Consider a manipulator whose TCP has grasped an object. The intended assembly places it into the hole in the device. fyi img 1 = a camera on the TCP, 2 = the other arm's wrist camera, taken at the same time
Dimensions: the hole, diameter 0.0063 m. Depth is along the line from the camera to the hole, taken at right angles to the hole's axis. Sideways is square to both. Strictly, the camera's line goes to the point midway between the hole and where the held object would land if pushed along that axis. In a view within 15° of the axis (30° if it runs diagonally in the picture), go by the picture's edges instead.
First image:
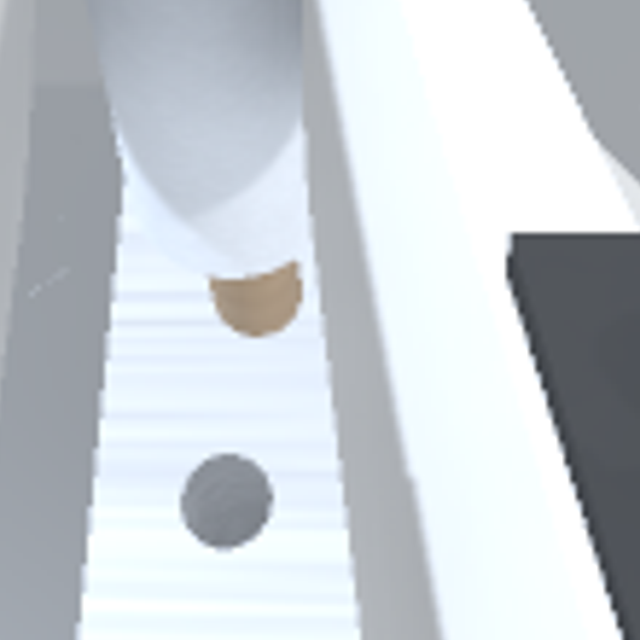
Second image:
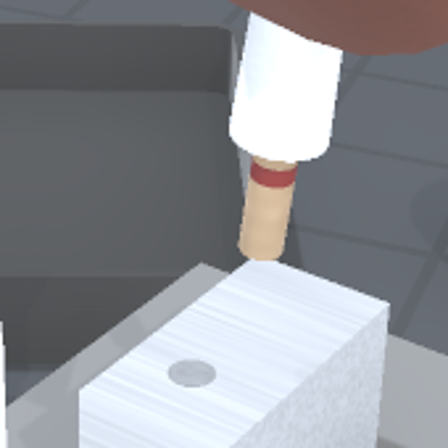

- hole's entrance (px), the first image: [226, 500]
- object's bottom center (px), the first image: [258, 295]
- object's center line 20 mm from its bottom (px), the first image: [229, 151]
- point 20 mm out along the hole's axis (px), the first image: [163, 393]
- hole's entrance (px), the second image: [192, 373]
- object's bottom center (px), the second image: [260, 249]
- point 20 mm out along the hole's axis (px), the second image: [196, 241]
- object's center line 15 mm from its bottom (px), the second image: [277, 148]
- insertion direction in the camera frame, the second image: [-0.05, 0.87, 0.49]
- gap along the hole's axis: 17.0 mm
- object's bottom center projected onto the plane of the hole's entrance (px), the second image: [254, 359]
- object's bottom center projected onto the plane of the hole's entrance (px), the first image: [302, 392]
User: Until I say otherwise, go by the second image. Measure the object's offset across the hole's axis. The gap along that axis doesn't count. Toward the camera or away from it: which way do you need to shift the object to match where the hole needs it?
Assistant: Toward
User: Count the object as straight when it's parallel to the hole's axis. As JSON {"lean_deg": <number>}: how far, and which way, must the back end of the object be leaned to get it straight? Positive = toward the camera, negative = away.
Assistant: {"lean_deg": -3}
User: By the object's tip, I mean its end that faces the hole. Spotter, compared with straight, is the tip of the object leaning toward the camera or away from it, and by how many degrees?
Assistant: Away from the camera, 3°
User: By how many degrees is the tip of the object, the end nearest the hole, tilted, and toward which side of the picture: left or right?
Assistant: 5° to the left
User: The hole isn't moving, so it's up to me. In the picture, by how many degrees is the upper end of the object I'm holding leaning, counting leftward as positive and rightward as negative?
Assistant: -5°
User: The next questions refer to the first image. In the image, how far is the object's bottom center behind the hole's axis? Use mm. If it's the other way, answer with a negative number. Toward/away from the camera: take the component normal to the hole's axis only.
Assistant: 4.0
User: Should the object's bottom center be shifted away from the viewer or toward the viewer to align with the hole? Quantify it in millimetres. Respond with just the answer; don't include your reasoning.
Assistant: 4.0 mm toward
